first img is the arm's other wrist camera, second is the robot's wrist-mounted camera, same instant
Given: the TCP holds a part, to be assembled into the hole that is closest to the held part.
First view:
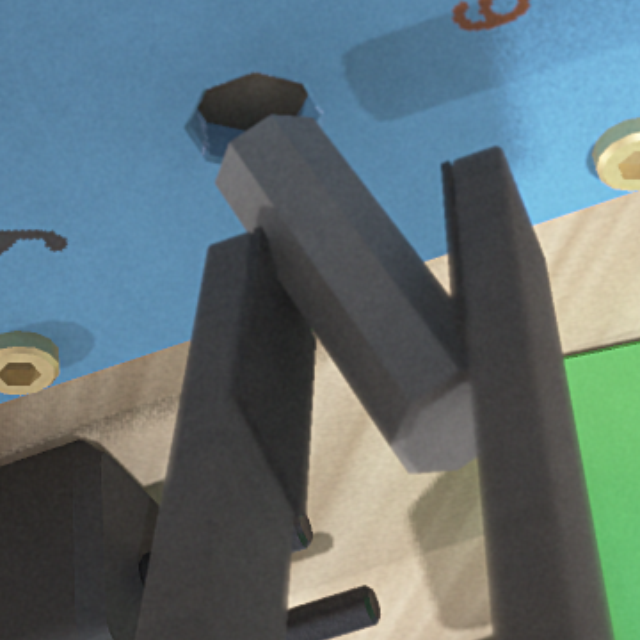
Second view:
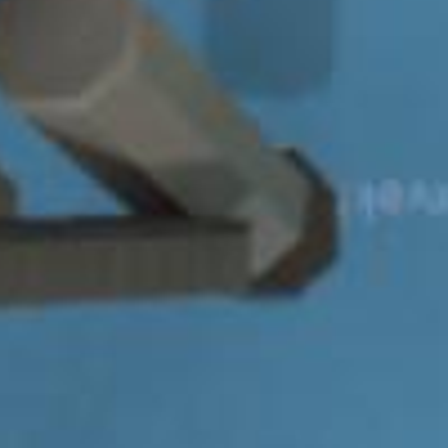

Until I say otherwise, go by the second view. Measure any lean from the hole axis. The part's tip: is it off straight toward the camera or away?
Away, by 2°.

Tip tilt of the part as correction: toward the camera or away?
As correction, the tip should be tilted 2° toward the camera.

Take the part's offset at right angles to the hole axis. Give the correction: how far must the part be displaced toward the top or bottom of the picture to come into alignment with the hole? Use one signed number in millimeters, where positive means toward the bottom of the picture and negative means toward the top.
+1 mm

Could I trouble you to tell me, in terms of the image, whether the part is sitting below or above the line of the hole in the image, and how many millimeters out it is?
Above, 1 mm

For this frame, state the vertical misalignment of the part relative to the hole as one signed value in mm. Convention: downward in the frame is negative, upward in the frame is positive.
+1 mm

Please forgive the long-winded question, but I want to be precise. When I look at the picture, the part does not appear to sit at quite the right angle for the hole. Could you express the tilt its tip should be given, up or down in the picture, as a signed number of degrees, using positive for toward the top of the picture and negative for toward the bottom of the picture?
+20°

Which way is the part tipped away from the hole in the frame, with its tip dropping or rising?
dropping

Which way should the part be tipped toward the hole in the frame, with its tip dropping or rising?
rising
